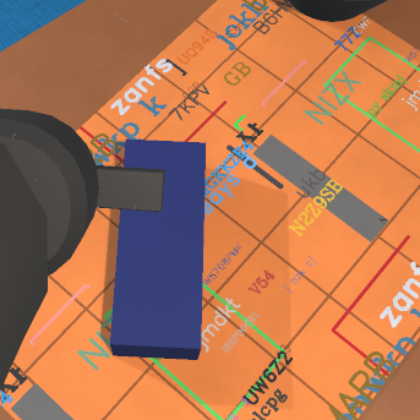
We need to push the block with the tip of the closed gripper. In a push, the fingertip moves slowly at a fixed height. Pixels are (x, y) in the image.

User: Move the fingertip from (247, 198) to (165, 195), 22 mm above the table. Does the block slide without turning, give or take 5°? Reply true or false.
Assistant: false

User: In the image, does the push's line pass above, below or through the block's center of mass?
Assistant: Above it
